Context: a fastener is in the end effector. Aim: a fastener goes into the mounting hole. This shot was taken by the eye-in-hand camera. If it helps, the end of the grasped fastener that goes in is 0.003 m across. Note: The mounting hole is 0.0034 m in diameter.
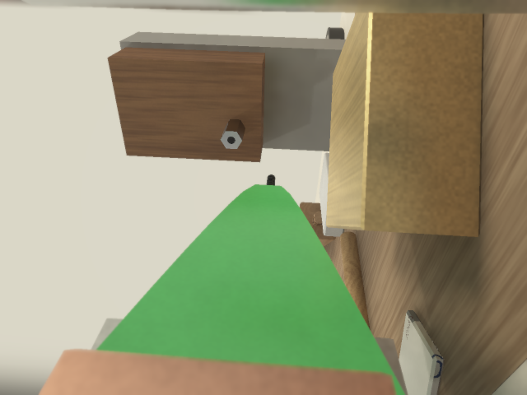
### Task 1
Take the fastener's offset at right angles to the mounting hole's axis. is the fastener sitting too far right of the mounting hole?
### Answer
yes
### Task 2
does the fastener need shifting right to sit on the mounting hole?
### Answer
no
